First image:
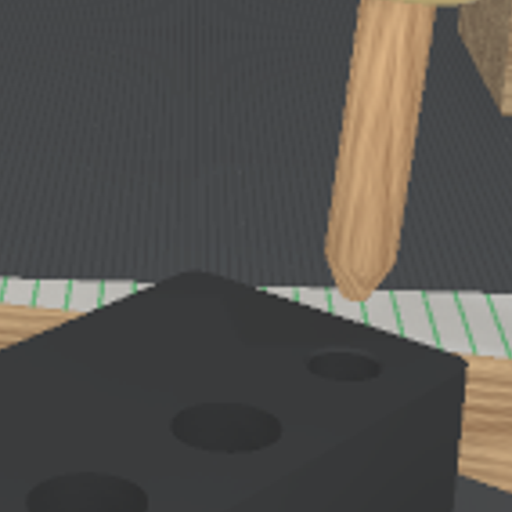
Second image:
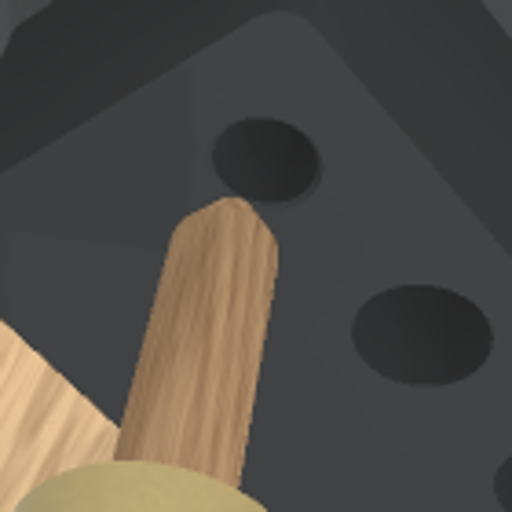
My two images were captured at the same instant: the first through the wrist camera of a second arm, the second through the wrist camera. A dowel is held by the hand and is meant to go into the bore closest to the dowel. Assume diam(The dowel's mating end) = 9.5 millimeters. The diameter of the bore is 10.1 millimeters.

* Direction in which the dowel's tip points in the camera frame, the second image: [0.17, -0.60, 0.78]
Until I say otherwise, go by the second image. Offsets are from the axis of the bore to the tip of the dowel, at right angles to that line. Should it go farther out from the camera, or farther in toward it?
Farther out from the camera, 1 mm.
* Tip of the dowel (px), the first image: (354, 295)
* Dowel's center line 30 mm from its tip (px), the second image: (181, 444)
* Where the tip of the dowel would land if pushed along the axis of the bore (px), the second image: (247, 152)
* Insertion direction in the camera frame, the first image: [-0.04, 0.92, 0.39]
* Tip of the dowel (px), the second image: (232, 214)
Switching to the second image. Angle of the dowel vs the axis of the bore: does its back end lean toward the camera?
Yes
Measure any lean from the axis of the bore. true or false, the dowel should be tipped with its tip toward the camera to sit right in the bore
true
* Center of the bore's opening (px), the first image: (344, 363)
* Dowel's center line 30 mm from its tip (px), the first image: (386, 79)
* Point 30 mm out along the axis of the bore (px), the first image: (359, 150)
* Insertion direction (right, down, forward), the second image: [0.19, -0.65, 0.74]
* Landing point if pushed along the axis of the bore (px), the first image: (349, 358)
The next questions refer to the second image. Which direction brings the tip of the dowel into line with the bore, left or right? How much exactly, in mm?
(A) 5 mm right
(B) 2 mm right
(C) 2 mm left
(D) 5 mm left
B
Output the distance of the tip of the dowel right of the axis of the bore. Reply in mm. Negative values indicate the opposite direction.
-2
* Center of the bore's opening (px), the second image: (264, 164)
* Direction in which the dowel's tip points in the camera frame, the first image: [-0.11, 0.91, 0.40]
